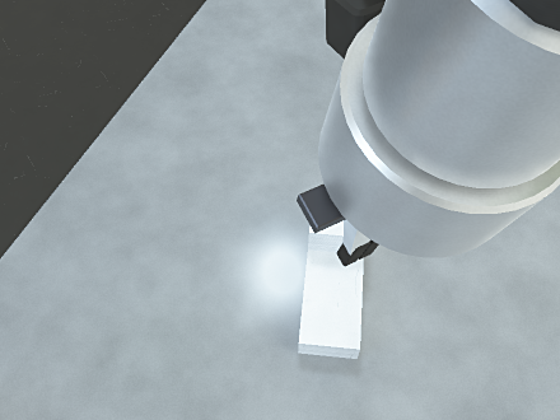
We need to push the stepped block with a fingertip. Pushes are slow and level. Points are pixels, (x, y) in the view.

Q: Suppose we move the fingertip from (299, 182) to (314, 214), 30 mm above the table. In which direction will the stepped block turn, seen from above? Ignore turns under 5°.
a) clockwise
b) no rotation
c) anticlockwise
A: b
